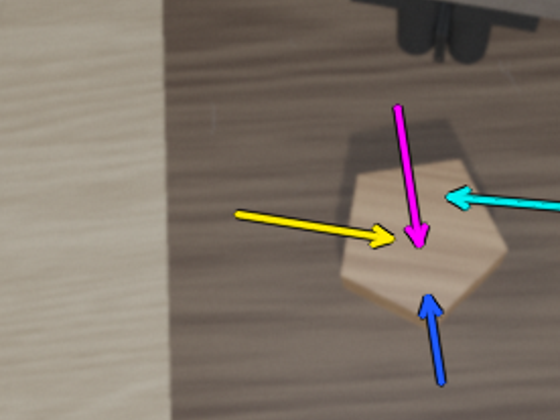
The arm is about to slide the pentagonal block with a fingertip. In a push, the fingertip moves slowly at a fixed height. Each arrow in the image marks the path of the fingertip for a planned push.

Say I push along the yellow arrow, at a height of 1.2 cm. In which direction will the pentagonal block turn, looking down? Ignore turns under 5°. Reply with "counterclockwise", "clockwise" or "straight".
straight
